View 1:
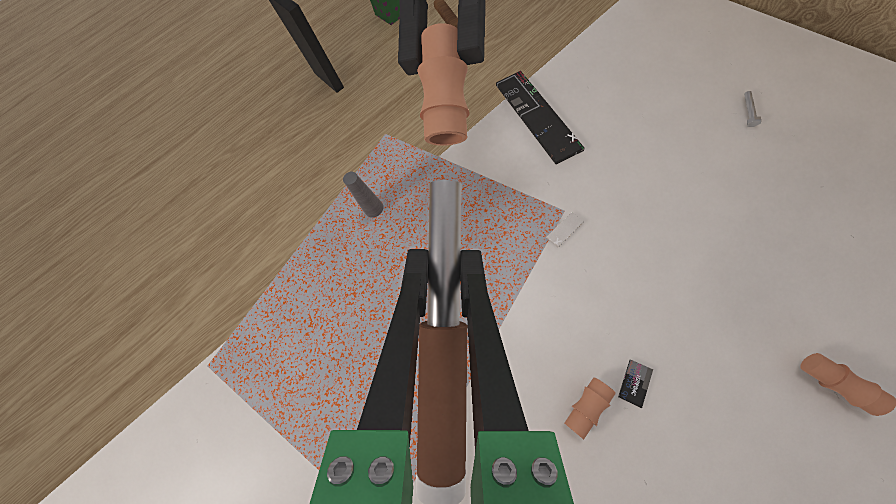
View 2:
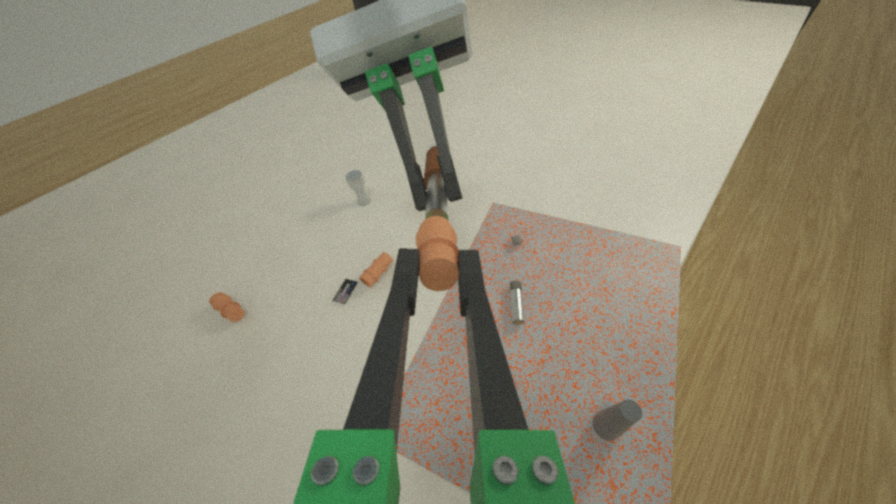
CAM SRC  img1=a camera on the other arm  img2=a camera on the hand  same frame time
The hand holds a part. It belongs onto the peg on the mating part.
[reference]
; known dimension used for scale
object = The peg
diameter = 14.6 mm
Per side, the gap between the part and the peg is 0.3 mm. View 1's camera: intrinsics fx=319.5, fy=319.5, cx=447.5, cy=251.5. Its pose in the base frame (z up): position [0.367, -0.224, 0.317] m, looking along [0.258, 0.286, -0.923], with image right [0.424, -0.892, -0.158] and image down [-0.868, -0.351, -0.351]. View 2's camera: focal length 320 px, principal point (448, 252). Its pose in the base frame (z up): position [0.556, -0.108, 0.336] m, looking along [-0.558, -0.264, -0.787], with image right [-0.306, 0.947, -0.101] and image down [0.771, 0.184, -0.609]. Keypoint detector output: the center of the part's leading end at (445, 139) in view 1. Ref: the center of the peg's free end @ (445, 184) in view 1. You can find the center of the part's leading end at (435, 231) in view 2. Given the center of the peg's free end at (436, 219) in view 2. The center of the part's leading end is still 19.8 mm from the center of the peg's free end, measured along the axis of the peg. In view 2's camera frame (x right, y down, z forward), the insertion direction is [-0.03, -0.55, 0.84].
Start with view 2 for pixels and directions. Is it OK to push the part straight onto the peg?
Not yet. Tilt the part's rear end 2° left and 5° away from the camera, pivoting on its leading end. Shift the part 1 mm right and 2 mm away from the camera. Then push it straight on.
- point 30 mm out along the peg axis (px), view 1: (446, 119)
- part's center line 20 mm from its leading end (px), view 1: (443, 94)
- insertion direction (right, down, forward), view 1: [-0.01, 1.00, -0.03]
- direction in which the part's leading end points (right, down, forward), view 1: [0.05, 1.00, 0.04]
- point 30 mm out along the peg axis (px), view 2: (436, 244)
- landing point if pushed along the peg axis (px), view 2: (435, 215)
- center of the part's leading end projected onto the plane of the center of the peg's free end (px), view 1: (445, 182)
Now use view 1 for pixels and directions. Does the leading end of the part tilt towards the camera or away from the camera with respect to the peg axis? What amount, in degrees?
4° away
